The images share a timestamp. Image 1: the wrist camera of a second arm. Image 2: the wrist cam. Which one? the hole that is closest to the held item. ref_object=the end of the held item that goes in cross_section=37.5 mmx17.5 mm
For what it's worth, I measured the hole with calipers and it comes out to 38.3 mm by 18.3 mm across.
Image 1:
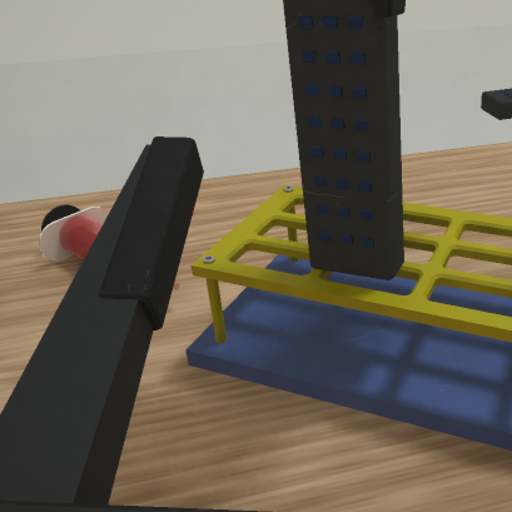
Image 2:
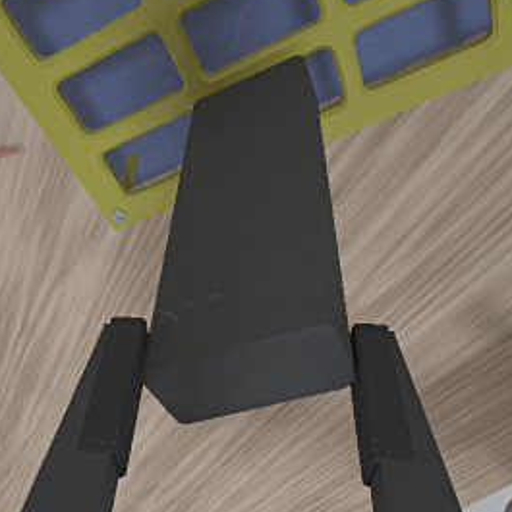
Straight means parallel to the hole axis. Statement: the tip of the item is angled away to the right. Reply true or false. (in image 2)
true

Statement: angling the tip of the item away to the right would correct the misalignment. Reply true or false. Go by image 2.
false

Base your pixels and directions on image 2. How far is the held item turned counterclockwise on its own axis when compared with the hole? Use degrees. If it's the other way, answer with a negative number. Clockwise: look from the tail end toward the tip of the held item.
0

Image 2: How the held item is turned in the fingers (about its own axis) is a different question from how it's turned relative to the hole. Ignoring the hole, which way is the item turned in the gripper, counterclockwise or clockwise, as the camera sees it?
It's turned counterclockwise in the gripper.

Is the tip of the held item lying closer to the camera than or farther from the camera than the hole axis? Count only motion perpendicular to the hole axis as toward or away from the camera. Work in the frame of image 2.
closer

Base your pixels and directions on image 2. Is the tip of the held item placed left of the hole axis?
yes

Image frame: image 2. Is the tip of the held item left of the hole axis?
yes
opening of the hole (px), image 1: (371,274)
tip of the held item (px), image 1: (357,265)
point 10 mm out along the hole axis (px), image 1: (370,253)
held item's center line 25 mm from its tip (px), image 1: (353,211)
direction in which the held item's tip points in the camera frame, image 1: [0.05, 0.89, 0.44]
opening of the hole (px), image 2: (280,103)
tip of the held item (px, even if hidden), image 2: (255,104)
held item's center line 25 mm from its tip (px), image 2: (254,141)
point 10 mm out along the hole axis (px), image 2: (282,117)
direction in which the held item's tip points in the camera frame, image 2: [0.04, -0.78, 0.63]
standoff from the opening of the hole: 0.9 mm
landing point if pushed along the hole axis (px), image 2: (255,102)
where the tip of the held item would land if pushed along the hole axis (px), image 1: (357,267)
